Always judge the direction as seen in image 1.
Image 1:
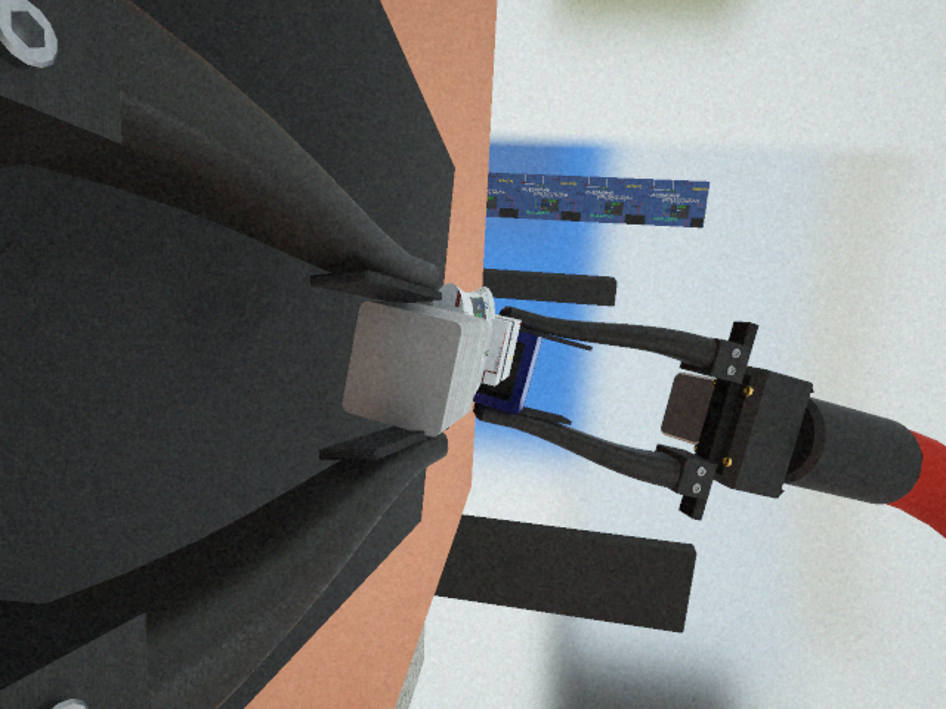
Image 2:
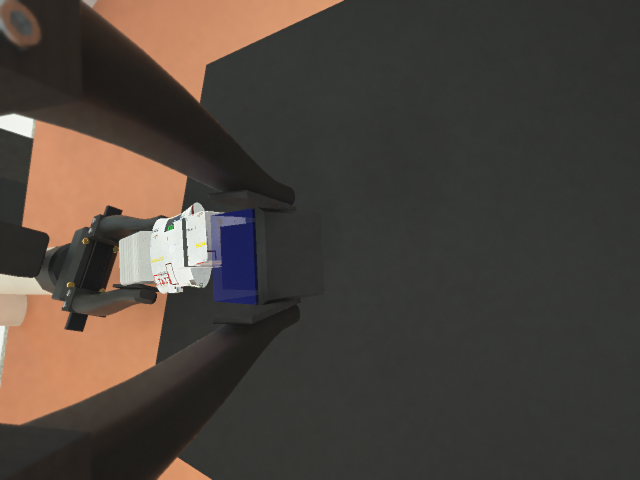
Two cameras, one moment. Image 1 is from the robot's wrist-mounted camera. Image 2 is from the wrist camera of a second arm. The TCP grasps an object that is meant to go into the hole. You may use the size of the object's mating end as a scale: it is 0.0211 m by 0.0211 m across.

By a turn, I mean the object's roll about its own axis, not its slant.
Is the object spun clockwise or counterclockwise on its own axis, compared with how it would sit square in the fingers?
Clockwise
